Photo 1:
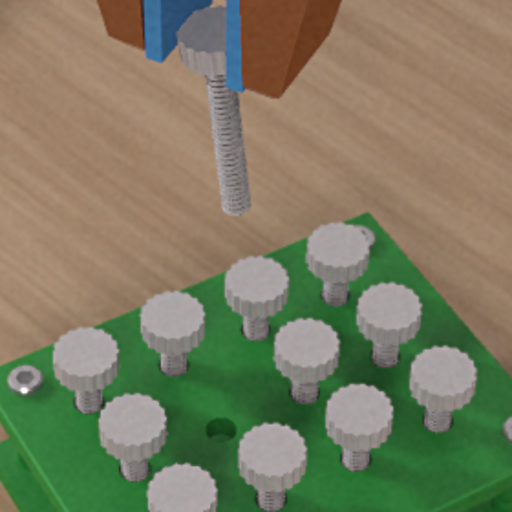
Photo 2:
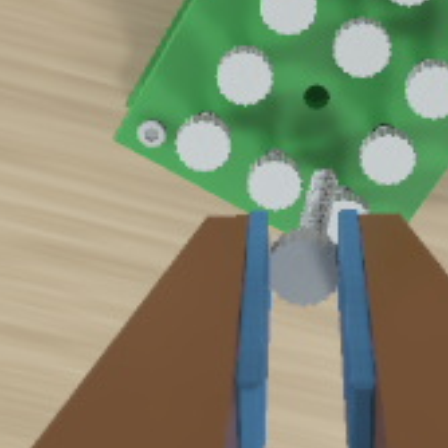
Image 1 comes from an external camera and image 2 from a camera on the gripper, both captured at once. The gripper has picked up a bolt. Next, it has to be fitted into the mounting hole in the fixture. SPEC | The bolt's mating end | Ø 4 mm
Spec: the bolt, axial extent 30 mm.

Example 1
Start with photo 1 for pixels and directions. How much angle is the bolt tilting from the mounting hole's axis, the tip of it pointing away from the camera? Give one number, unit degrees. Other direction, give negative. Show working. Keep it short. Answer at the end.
Tip at (236, 206)
20 mm back along its center line: (222, 90)
If it were straight, that would be at (237, 95)
The difference has a component of 6.0 px away from the camera
At about 5.36 px/mm, that's 6.0 / 5.36 = 1.1 mm
Its rear end leans asin(1.1 / 20) = 3° that way, so its tip points toward the camera
Answer: -3
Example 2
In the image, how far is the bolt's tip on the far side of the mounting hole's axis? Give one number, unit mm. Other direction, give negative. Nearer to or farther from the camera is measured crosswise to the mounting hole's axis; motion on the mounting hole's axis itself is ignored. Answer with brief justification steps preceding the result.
Photo 1: tip at (236, 206), mounting hole at (221, 429)
Photo 2: tip at (324, 179), mounting hole at (316, 97)
Let g be the gap along the axis, d the offset away from photo 1's camera, and s the offset to the right in photo 1
s ≈ 2.0 mm
In photo 1 it looks 29.7 mm out along the axis: 0.62 g + 0.78 d = 29.7
In photo 2 it looks 12.2 mm out along the axis: 0.34 g - 0.84 d - 0.42 s = 12.2
Solving: g = 44.7 mm, d = 2.6 mm
Answer: 2.6
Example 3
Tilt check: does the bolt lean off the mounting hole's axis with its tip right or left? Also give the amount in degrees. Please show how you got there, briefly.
Tip at (236, 206)
20 mm back along its center line: (222, 90)
If it were straight, that would be at (237, 95)
The difference has a component of 15.3 px left
At about 7.91 px/mm, that's 15.3 / 7.91 = 1.9 mm
Its rear end leans asin(1.9 / 20) = 5° that way, so its tip points right
Answer: Right, 5°
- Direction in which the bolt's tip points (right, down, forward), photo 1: [0.07, 0.71, 0.70]
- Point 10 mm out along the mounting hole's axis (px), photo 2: (317, 116)
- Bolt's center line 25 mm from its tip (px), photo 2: (306, 256)
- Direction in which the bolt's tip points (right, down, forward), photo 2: [0.13, -0.44, 0.89]
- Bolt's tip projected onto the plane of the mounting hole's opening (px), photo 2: (319, 80)
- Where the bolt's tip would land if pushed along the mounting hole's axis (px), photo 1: (234, 416)
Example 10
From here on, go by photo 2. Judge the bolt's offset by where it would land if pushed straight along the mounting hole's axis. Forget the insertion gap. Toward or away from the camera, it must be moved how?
Away from the camera
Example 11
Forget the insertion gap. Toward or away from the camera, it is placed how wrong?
Too much toward the camera
